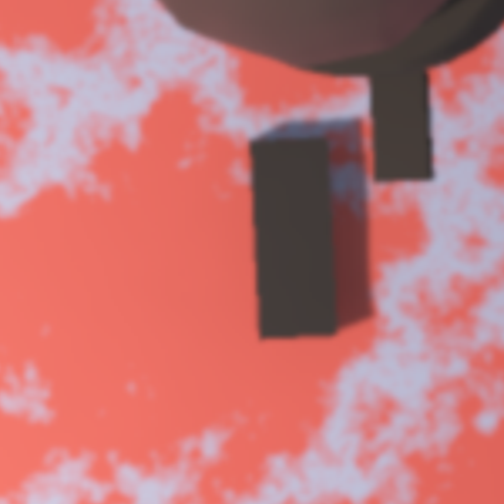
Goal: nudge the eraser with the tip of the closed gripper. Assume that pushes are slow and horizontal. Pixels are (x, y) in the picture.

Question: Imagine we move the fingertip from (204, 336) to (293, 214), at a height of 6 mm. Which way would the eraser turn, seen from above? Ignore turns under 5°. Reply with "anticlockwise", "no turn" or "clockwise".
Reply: no turn
